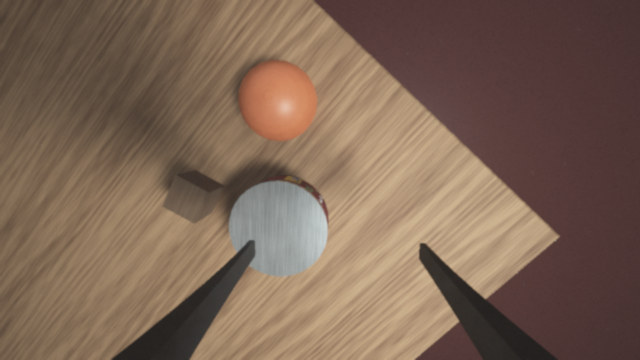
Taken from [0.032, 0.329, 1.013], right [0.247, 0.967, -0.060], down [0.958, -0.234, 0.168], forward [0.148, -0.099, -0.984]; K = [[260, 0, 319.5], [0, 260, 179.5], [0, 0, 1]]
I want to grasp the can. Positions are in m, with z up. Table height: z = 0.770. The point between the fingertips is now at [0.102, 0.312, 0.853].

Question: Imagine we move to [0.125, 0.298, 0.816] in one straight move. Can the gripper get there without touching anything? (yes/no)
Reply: yes

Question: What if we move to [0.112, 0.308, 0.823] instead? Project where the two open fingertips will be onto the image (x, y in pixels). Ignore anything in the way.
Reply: [266, 243] and [404, 245]

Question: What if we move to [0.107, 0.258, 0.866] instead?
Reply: [171, 279] and [339, 284]

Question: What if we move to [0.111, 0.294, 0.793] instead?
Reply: [259, 232] and [379, 234]

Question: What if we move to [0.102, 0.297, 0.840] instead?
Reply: [241, 243] and [392, 246]

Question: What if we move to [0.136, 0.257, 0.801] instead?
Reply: [226, 269] and [345, 272]

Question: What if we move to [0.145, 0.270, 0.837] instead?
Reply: [225, 300] and [366, 305]

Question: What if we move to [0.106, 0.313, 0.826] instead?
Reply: [269, 235] and [411, 238]
